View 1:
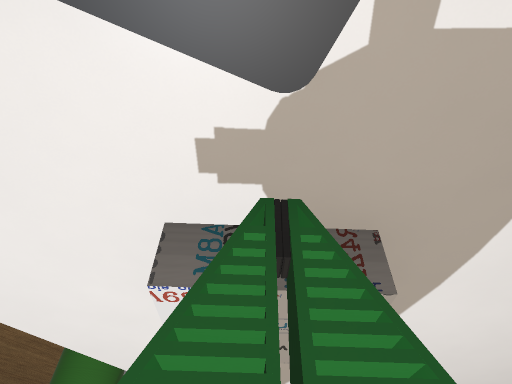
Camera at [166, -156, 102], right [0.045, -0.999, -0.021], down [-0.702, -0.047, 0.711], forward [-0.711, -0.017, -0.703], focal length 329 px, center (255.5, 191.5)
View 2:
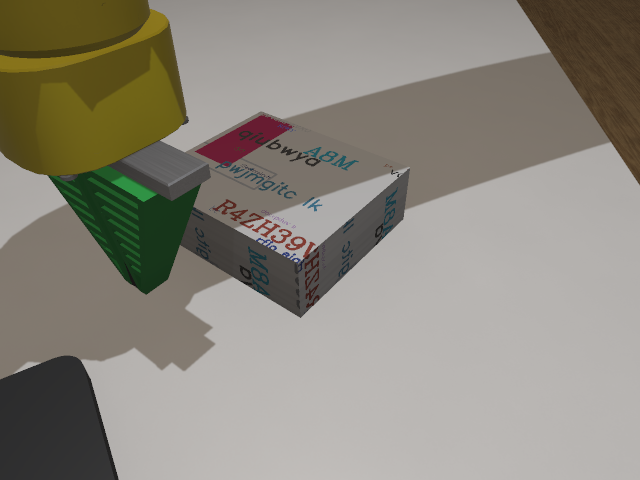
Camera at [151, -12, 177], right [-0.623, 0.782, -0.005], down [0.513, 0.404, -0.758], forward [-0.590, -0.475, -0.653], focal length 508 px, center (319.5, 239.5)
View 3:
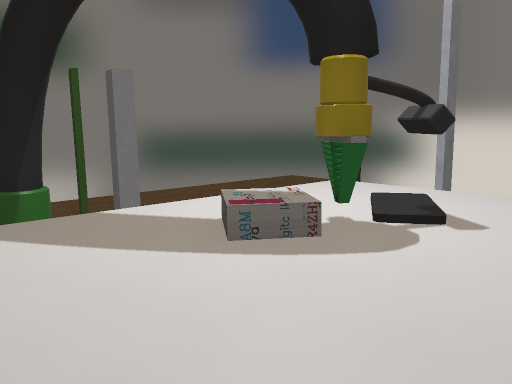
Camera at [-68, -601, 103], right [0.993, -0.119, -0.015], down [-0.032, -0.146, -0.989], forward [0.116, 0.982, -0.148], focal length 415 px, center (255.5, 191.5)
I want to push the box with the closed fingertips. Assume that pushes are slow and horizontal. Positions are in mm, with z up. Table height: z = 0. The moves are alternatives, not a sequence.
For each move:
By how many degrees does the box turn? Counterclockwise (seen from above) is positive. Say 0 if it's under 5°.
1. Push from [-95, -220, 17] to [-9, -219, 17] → 29
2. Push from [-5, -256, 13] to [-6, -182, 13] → 0
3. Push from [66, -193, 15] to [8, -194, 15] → -12
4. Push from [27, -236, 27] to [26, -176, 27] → 24
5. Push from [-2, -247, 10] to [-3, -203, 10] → 0
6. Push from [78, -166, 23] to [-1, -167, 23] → 0
